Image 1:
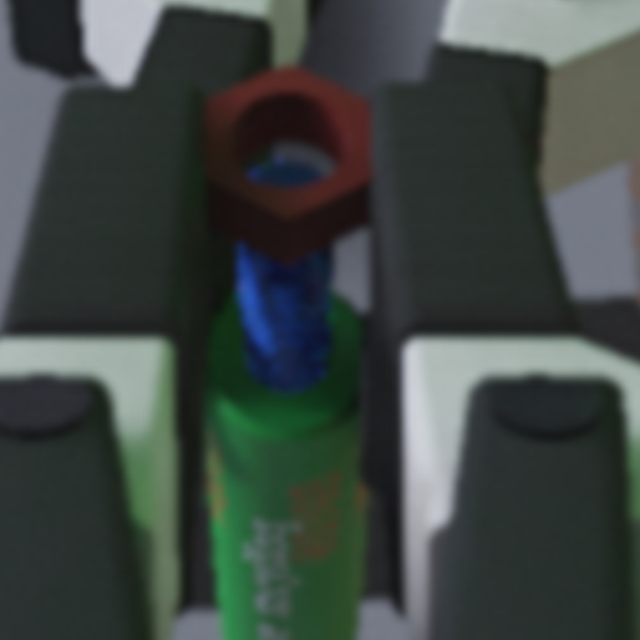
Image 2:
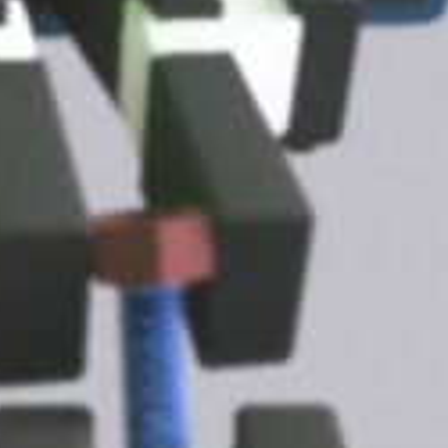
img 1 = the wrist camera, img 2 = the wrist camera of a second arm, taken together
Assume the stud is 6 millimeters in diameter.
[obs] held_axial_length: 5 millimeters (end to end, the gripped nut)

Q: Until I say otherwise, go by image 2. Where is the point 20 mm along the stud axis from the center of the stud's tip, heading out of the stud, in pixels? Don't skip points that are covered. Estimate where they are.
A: x=134, y=44
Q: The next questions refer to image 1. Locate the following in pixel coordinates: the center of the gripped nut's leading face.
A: x=287, y=190
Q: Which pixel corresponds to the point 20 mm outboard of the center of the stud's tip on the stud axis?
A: x=285, y=9
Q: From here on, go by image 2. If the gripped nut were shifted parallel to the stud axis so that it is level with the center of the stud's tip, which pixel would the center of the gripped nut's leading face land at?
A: x=148, y=284
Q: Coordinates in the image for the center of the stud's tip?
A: x=148, y=284
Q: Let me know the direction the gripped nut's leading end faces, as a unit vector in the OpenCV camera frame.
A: [0.05, 0.99, 0.11]
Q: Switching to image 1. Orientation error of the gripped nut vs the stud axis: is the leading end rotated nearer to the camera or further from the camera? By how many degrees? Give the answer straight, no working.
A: nearer, 6 deg
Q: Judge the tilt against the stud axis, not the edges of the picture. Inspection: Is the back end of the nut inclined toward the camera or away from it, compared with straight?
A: The back end is inclined 6° away from the camera.
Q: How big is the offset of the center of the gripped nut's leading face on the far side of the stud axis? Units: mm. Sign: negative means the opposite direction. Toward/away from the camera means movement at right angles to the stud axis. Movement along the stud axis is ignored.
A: 0.3
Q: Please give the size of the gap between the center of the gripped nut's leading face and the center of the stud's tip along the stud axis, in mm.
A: 0.7 mm
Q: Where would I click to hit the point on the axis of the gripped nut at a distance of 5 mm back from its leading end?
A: x=288, y=139
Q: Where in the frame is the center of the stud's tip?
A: x=287, y=200
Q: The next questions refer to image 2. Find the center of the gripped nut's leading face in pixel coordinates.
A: x=148, y=276
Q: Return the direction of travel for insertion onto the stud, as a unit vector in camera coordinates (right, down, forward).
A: [0.05, 1.00, 0.01]
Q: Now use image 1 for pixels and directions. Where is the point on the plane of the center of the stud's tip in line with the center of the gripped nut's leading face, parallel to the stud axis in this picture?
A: x=287, y=196
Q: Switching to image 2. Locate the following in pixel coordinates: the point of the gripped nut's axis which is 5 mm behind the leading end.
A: x=145, y=217
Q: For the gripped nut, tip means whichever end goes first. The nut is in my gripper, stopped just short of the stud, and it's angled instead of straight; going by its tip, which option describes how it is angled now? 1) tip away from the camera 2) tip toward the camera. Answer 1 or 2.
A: 1
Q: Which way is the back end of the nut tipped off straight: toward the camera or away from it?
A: The back end is tipped toward the camera.
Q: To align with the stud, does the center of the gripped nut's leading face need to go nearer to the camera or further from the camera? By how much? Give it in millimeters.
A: further, 0.3 mm
